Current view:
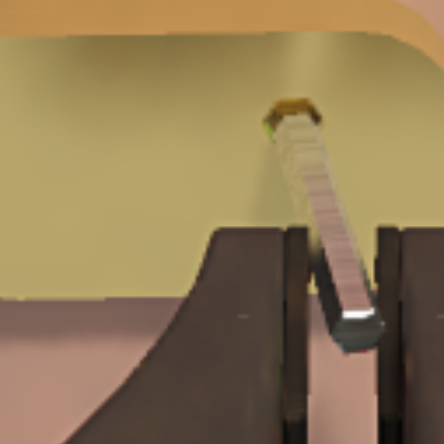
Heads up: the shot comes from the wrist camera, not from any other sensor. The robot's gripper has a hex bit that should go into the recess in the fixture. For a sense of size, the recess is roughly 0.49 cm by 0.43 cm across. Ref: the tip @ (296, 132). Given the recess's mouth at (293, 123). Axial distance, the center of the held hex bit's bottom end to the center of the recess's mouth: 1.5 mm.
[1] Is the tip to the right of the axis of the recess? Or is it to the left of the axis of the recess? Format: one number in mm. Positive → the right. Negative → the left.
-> 0.2
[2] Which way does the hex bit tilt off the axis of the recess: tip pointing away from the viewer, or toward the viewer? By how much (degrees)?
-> Away, 1°
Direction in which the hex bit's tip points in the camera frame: [-0.16, -0.52, 0.84]
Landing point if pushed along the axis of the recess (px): (295, 124)
